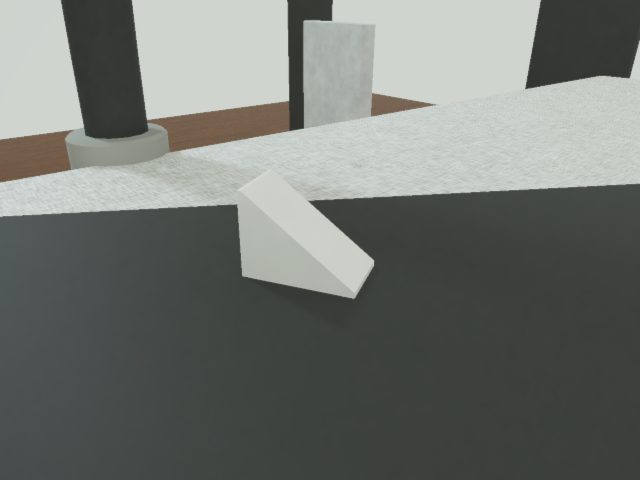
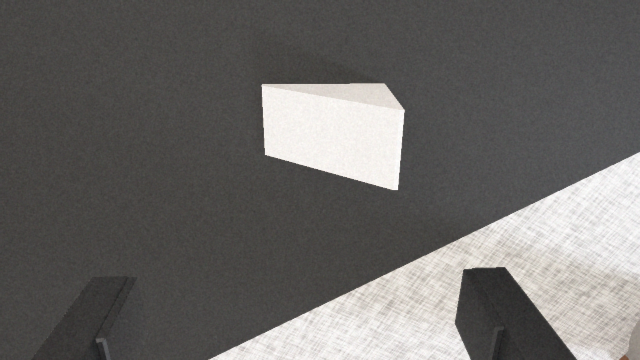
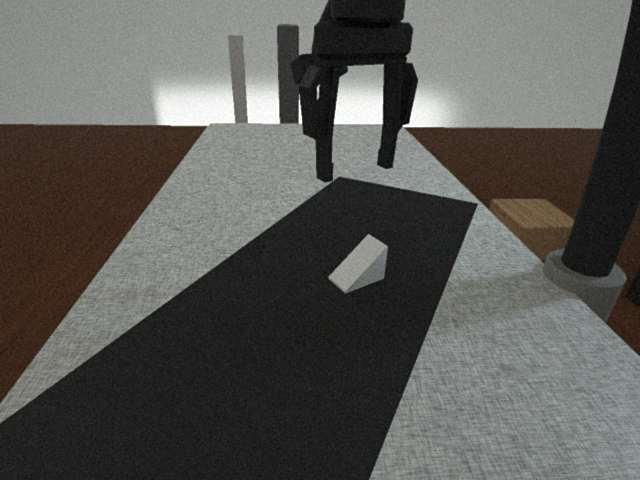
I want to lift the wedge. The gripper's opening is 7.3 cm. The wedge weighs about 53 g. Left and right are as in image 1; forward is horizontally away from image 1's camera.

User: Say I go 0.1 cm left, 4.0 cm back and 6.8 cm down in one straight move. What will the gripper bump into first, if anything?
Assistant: Nothing
